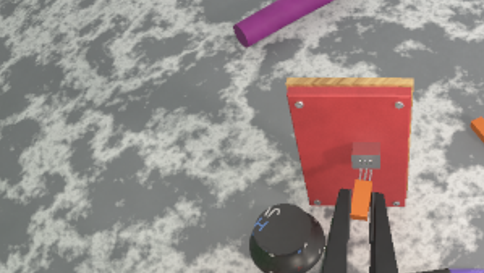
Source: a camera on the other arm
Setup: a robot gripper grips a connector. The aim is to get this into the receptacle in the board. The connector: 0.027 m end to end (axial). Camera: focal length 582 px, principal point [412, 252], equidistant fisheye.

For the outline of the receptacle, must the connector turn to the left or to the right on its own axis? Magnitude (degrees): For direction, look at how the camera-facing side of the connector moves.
Hard to tell from this view: somewhere between 26° left and 28° right. A closer look or another angle would help.

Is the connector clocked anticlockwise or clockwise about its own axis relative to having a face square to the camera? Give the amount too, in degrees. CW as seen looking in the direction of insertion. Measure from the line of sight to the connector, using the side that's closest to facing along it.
Can't tell exactly from this view: probably between 11° clockwise and 43° anticlockwise. I'd look again from closer, or from another side.

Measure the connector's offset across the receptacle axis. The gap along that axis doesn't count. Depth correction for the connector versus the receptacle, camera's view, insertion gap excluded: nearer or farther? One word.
nearer

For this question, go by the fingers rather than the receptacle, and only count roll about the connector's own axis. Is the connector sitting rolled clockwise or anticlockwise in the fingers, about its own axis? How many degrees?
Can't tell exactly from this view: somewhere between 33° clockwise and 21° anticlockwise. I'd look again from closer, or from another side.

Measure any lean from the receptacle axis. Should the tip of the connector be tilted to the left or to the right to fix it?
The tip should be tilted to the left.

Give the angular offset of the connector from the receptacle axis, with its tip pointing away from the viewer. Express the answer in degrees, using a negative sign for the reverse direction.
-8

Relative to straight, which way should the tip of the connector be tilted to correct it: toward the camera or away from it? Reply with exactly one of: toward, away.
away
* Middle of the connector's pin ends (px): [366, 170]
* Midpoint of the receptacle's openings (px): [365, 161]
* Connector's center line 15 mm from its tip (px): [361, 196]
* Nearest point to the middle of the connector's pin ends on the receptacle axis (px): [365, 165]
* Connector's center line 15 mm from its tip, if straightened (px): [365, 194]
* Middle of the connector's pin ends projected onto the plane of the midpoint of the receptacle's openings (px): [366, 166]
